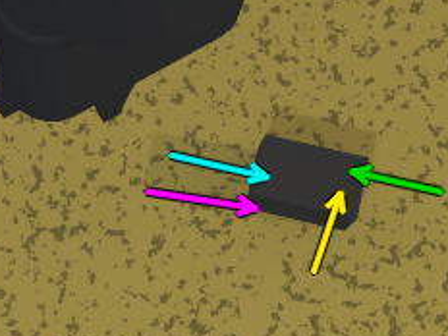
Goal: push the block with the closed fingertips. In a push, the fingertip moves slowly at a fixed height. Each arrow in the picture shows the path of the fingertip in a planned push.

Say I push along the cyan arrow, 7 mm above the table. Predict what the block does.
It slides along with almost no turn.
